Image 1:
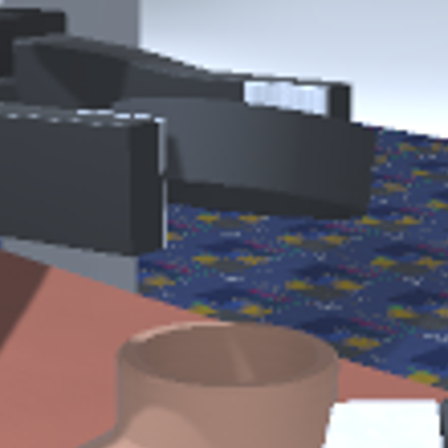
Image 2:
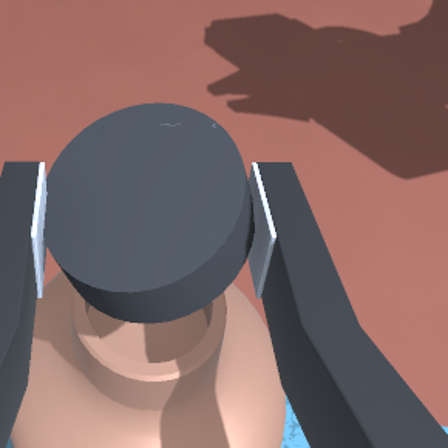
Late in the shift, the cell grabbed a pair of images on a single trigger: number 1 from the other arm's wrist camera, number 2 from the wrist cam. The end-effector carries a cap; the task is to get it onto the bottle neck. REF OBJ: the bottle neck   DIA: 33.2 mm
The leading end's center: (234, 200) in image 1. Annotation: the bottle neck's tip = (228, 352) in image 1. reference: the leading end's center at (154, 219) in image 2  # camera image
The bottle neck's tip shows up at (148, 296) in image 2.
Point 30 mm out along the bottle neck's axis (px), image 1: (232, 155)
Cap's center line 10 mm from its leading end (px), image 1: (242, 133)
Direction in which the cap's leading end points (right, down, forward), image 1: [-0.11, 0.97, -0.21]
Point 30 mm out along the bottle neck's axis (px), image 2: (154, 199)
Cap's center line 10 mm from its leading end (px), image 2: (140, 189)
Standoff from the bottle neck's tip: 23 mm
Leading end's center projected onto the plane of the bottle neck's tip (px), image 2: (149, 292)
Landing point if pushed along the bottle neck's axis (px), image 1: (231, 354)
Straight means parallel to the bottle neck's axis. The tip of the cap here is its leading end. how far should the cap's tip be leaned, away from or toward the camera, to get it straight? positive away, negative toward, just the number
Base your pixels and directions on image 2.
-9°
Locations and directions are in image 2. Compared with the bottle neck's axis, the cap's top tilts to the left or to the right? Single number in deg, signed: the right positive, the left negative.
-17
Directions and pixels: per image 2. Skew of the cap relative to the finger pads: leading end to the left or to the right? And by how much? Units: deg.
18° right
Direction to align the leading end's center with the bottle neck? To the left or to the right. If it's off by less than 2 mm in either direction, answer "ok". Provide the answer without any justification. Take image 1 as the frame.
ok
